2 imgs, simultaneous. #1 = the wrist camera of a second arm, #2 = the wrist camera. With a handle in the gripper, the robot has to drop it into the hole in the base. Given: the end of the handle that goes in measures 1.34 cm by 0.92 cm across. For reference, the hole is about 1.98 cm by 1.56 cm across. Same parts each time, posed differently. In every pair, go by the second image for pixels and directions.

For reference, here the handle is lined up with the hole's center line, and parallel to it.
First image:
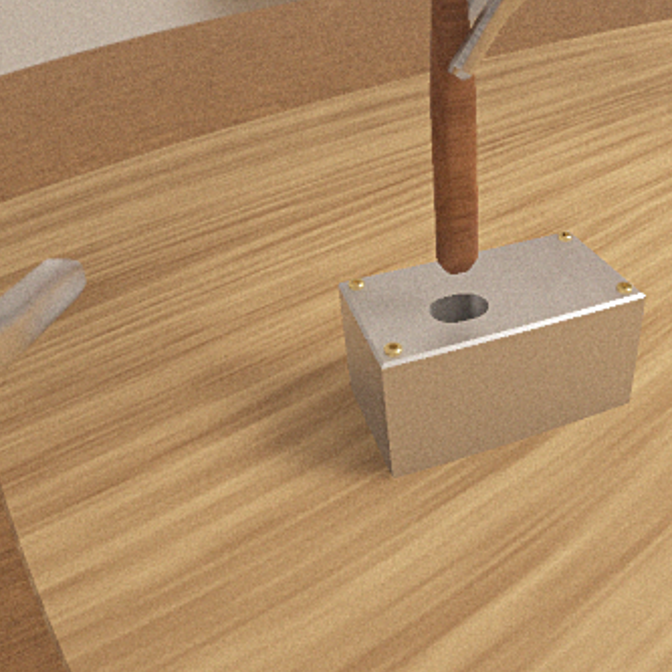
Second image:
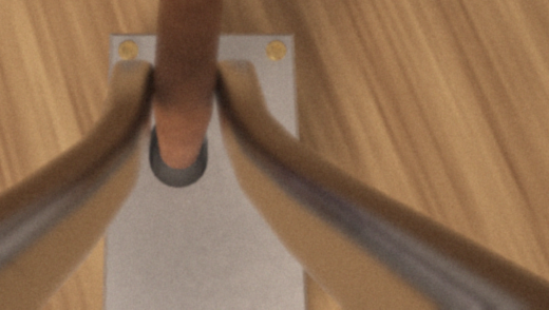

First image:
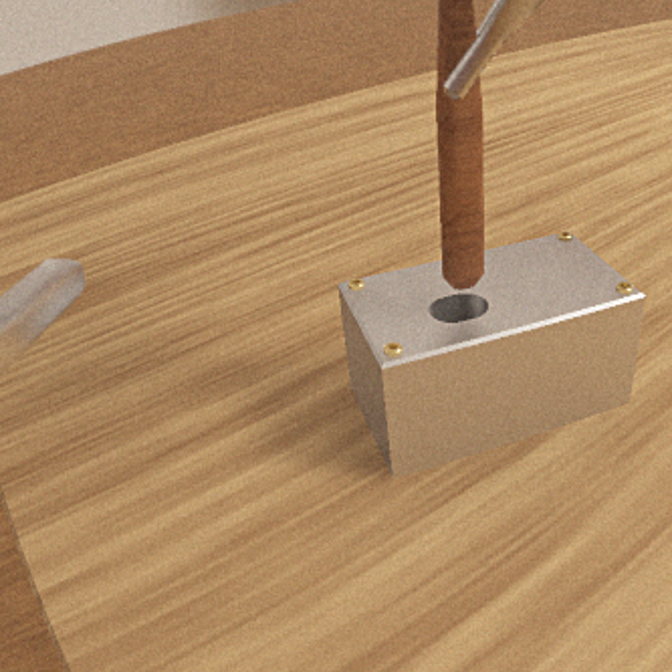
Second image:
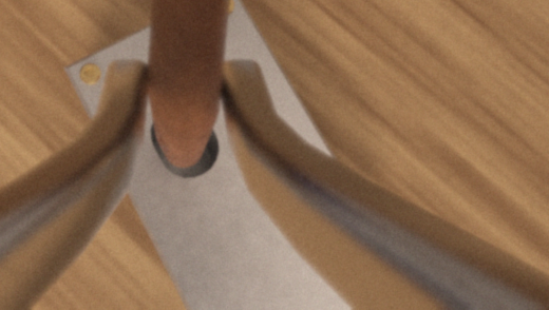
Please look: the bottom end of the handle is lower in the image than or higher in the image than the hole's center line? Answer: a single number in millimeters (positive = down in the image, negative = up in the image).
1.9
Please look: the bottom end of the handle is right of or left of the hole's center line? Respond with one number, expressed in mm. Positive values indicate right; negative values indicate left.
-1.6
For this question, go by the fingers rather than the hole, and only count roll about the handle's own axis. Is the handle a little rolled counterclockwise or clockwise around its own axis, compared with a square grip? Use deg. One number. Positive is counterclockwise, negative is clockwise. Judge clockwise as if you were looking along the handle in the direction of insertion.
28
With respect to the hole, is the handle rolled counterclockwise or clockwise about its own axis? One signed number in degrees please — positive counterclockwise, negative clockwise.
0
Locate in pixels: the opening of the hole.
[184, 139]
